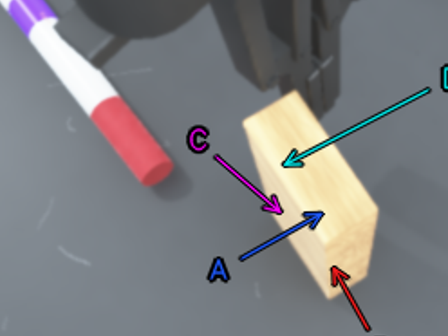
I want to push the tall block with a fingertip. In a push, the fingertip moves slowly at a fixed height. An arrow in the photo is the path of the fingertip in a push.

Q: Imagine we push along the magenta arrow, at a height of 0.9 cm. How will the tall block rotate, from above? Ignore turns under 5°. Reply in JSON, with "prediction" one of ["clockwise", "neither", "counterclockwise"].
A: {"prediction": "neither"}
